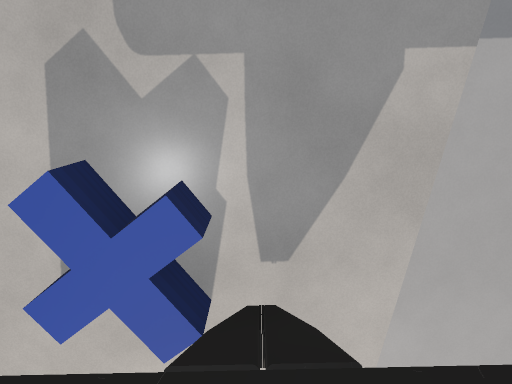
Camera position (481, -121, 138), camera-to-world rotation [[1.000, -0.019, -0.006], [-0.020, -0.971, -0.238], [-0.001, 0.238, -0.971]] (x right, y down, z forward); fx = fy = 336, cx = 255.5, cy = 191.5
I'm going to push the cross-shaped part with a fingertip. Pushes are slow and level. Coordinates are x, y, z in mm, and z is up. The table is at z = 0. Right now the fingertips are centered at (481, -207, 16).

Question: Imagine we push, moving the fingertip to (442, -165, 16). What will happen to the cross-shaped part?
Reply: It slides, and turns counterclockwise by about 20° (seen from above).

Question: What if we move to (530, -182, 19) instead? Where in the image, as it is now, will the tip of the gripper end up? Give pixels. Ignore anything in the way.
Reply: (386, 268)

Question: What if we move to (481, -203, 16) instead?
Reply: (261, 312)

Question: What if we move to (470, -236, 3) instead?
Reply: (239, 360)

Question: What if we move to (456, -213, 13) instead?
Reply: (202, 331)

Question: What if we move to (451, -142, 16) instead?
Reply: (176, 170)
